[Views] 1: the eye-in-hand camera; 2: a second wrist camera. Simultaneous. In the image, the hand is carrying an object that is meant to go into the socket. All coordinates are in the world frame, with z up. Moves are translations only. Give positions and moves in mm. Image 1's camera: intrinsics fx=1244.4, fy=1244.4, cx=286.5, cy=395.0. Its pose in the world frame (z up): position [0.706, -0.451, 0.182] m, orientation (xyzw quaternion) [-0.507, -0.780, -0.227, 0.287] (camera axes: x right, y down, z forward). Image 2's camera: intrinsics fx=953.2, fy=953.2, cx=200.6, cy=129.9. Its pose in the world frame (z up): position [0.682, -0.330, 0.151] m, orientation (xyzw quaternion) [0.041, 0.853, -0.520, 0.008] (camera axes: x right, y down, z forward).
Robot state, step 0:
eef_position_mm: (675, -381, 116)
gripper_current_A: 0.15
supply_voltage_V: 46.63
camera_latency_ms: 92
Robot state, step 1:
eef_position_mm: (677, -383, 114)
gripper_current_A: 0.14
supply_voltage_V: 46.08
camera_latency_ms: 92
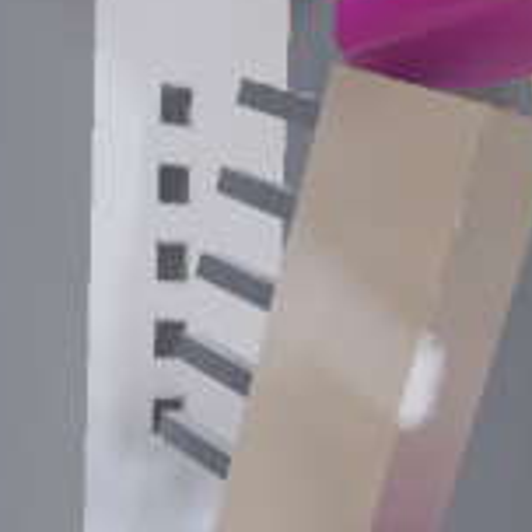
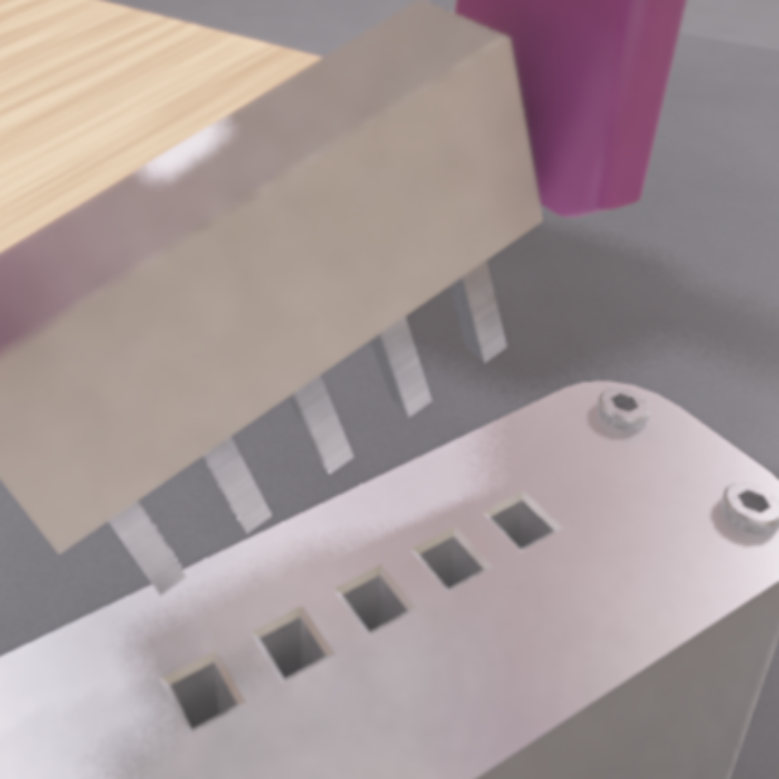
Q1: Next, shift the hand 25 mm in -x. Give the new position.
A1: (652, -383, 114)

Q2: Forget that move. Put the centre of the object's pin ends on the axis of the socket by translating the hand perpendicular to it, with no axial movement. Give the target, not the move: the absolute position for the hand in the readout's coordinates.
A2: (674, -378, 114)

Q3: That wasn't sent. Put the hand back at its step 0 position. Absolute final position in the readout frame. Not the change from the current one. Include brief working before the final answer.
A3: Now at (677, -383, 114)
Move by (-2, 2, 2)
x: 677 - 2 = 675
y: -383 + 2 = -381
z: 114 + 2 = 116
Answer: (675, -381, 116)
